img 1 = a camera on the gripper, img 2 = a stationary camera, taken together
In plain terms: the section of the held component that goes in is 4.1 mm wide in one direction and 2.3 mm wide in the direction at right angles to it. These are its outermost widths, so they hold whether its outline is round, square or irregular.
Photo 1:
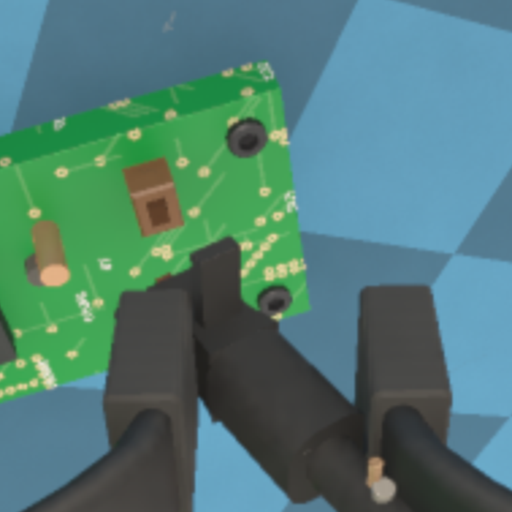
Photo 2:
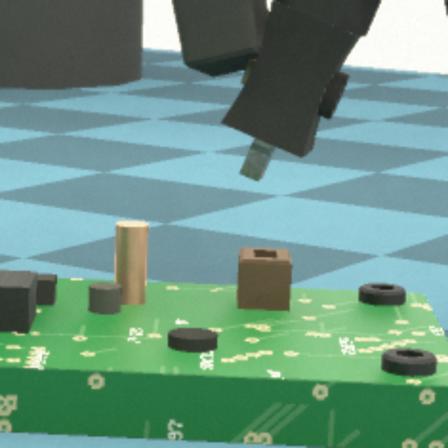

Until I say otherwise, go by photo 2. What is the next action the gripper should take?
Tilt the held component's rear end 20.0 degrees left, pivoting on its leading end. Twist it 8.8 degrees counterclockwise, as seen from its rear end. Move the held component 2 mm right and 4 mm to the far side. Then slide it straight in.
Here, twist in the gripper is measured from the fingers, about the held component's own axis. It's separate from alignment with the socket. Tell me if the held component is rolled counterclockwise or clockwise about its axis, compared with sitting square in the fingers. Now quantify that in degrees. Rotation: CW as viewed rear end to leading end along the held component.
1.6 degrees clockwise
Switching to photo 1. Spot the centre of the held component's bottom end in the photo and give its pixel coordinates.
[163, 287]
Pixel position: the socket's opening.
[158, 212]
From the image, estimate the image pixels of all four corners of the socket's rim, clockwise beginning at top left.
[145, 202], [164, 197], [171, 222], [152, 227]
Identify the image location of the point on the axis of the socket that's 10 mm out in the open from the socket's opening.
[175, 264]
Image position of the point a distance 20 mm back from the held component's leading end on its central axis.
[254, 382]
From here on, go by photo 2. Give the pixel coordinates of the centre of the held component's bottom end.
[250, 176]
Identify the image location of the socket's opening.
[265, 253]
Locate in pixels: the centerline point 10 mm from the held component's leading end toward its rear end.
[287, 90]
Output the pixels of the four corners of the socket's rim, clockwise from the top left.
[253, 249], [276, 250], [277, 258], [254, 257]
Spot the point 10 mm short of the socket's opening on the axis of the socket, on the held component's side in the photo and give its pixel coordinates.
[270, 165]
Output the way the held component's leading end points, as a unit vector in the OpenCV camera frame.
[-0.37, 0.88, 0.31]
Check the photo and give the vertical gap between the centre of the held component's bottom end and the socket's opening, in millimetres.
9
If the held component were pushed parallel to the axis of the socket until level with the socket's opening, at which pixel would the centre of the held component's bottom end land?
[246, 259]
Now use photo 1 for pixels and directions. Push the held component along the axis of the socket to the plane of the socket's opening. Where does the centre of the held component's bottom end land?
[148, 239]
